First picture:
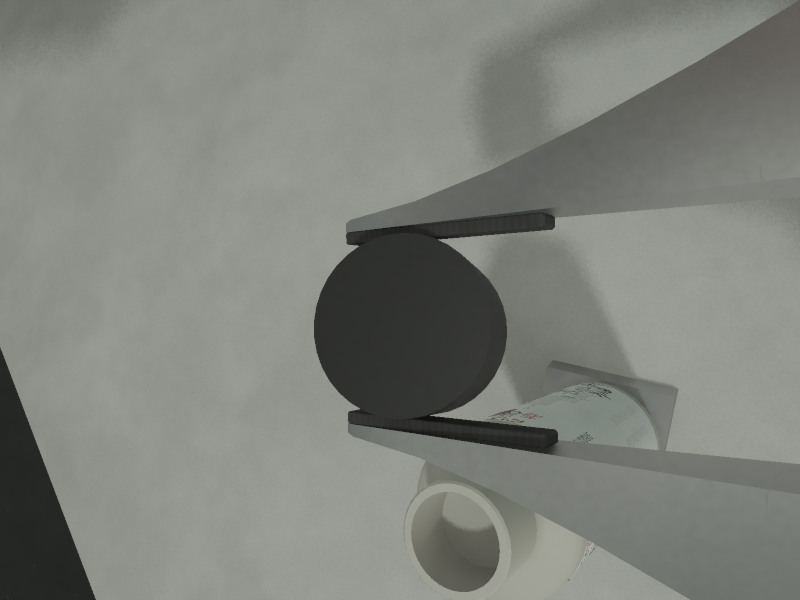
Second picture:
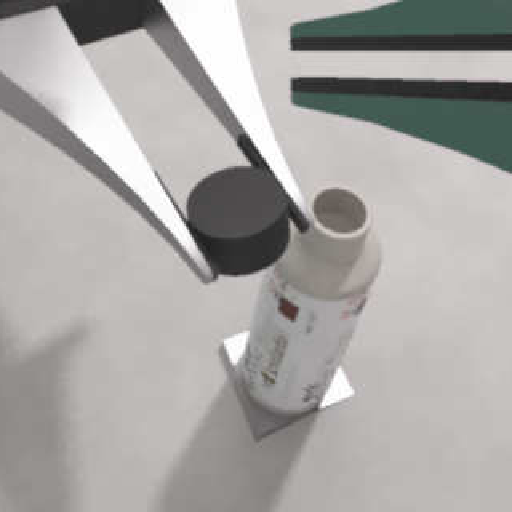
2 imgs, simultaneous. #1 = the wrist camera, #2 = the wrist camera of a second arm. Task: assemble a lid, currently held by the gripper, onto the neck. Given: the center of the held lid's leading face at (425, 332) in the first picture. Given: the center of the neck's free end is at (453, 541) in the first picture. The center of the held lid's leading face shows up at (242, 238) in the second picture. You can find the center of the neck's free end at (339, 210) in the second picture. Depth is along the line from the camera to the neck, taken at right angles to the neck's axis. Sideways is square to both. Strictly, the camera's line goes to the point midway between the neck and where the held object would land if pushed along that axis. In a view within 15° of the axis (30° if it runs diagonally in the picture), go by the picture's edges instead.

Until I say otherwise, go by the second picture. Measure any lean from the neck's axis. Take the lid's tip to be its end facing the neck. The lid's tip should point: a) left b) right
a

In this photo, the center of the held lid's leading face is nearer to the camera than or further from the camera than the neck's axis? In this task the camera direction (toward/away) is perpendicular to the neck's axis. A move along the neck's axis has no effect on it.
Nearer

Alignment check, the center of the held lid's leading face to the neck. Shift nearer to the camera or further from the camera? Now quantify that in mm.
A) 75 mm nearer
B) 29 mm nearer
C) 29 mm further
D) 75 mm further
C

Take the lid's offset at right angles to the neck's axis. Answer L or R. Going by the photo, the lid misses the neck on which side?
L

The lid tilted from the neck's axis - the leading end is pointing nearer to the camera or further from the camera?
Nearer

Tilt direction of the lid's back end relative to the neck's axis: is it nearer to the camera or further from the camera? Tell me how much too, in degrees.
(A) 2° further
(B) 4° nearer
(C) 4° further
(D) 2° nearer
C

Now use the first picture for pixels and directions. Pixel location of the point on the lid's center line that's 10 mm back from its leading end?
(408, 327)

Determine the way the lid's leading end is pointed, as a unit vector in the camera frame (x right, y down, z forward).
[0.30, 0.12, 0.94]

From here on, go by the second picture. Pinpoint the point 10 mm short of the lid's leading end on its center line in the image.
(238, 213)

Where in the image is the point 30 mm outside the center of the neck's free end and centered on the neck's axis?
(360, 148)

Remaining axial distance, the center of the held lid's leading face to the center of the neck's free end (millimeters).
12 mm

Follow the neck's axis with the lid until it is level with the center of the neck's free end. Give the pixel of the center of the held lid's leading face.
(236, 261)

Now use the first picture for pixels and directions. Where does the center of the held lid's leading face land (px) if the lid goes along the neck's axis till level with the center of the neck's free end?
(455, 329)
